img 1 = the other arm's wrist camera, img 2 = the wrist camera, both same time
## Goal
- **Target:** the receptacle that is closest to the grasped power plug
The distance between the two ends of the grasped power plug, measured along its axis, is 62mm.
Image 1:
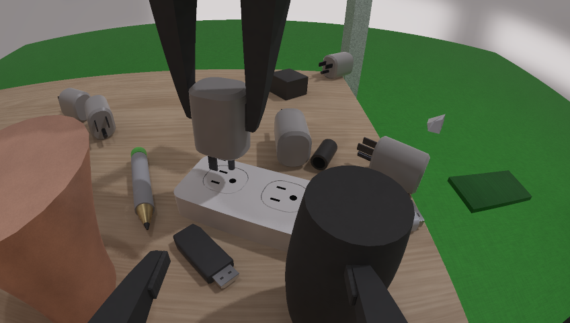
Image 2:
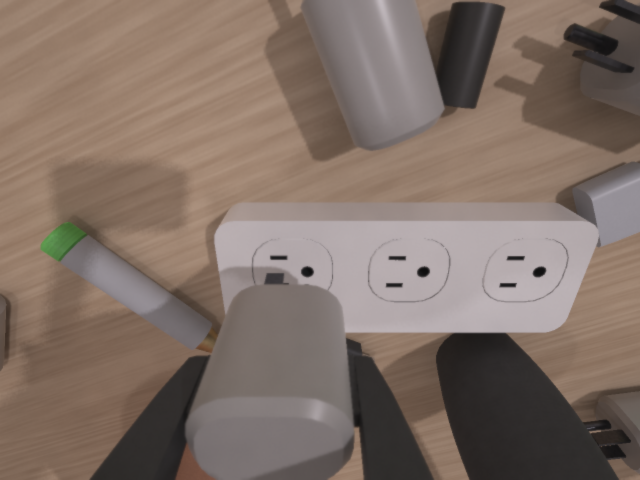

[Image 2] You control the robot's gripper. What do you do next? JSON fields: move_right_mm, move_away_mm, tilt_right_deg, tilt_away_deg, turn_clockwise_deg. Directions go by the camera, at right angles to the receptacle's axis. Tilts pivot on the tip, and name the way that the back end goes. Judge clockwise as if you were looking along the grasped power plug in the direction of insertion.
{"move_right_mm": -0.1, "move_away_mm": -0.1, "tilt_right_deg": 0, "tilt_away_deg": 0, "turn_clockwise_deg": 0}
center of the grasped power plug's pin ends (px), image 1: [224, 166]
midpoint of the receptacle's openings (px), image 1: [225, 178]
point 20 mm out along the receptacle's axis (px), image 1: [223, 156]
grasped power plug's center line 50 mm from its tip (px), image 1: [219, 102]
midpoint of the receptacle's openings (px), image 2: [292, 271]
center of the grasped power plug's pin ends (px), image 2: [290, 288]
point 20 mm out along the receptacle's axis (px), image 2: [288, 302]
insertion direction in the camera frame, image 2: [0.00, -0.45, 0.89]
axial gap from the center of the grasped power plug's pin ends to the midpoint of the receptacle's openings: 11 mm
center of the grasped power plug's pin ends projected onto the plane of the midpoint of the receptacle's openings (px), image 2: [292, 272]
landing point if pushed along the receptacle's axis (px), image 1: [225, 178]
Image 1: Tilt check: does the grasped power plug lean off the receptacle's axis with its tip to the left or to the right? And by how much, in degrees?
0.0°
